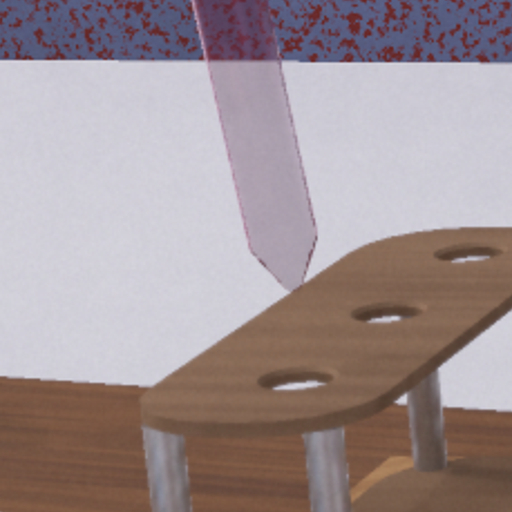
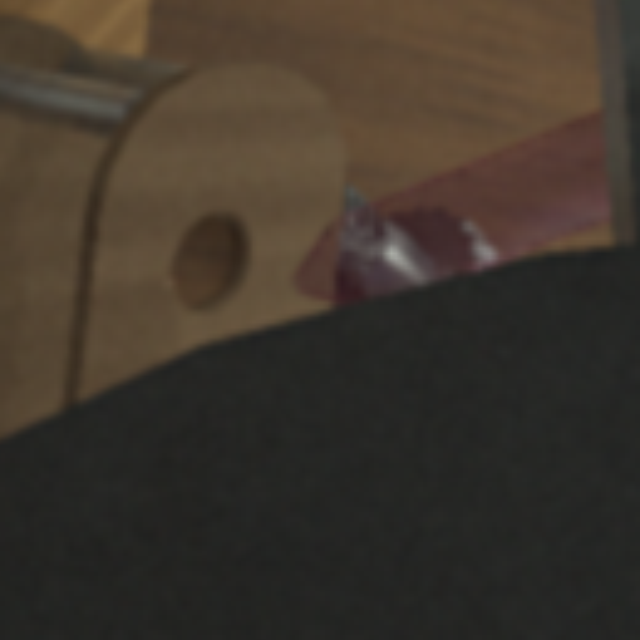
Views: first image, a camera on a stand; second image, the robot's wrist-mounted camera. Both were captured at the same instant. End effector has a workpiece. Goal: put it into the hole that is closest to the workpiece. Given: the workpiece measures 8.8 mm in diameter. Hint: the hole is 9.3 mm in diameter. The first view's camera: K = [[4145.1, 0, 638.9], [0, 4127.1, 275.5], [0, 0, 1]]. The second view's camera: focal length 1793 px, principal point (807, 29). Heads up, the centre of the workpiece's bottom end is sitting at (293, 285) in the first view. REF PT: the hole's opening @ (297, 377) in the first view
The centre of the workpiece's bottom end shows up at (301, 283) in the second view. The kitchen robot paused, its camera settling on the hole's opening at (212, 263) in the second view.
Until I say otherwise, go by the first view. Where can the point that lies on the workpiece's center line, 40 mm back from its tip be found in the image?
(238, 40)
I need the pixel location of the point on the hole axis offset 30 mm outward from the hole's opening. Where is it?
(273, 148)
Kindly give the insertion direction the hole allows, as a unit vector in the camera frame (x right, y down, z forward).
[0.08, 0.97, 0.25]
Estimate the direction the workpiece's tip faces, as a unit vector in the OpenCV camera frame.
[0.11, 0.74, 0.67]
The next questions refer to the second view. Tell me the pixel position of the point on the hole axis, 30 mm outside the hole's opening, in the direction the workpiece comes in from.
(459, 328)
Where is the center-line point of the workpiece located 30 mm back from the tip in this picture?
(531, 193)
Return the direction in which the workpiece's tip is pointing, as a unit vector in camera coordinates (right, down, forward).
[-0.80, 0.33, 0.51]
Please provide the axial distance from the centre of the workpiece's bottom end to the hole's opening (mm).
12.3 mm
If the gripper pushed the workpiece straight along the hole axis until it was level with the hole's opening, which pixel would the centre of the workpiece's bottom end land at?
(205, 257)
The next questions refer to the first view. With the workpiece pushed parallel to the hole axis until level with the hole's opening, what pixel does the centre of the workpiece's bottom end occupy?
(303, 379)
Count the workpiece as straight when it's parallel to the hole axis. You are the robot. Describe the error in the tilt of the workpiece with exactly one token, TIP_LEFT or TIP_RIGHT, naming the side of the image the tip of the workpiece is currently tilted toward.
TIP_RIGHT
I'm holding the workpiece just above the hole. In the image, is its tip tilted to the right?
Yes
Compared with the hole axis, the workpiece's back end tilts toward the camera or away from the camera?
Toward
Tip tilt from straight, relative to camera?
27° away from the camera.
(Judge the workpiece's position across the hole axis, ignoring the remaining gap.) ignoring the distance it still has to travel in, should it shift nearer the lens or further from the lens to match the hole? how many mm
further from the lens, 1.0 mm
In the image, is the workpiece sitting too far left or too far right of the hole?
Right
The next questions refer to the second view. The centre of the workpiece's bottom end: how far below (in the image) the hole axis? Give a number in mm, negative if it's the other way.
-0.3
